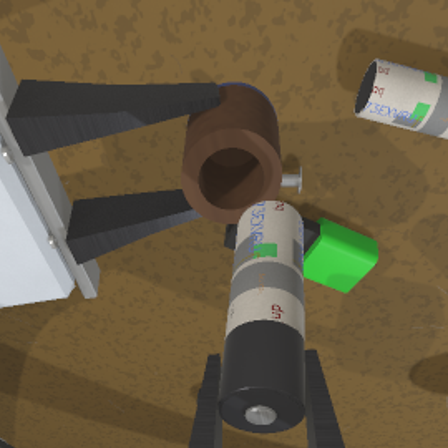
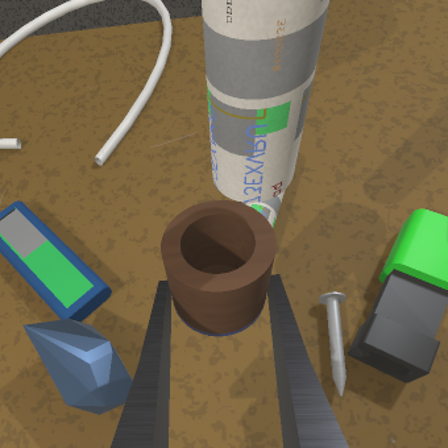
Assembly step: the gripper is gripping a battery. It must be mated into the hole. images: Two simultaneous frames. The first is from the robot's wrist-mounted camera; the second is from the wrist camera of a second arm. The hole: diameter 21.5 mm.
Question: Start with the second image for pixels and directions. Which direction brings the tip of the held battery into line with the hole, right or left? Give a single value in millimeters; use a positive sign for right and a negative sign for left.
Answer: -8.8
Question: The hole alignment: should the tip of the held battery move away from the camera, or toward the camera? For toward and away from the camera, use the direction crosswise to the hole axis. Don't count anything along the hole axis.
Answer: toward
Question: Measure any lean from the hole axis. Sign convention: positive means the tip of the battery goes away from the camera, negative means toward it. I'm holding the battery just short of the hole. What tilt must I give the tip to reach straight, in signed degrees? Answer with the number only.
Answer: -4
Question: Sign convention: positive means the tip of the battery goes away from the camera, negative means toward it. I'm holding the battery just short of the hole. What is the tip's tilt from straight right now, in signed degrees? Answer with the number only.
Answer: 4
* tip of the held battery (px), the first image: [270, 229]
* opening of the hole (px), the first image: [231, 180]
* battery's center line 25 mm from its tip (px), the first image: [267, 283]
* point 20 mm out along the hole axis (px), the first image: [230, 219]
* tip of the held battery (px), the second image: [252, 172]
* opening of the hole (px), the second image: [217, 242]
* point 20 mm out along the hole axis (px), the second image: [216, 189]
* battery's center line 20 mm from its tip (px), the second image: [257, 101]
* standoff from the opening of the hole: 13.7 mm
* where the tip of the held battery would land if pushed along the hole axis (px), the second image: [249, 209]
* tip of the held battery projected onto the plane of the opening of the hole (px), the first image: [268, 203]
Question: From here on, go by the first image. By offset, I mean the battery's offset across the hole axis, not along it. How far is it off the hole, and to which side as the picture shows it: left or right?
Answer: 12.2 mm to the right
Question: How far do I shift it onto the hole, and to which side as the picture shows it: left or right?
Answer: 12.2 mm to the left
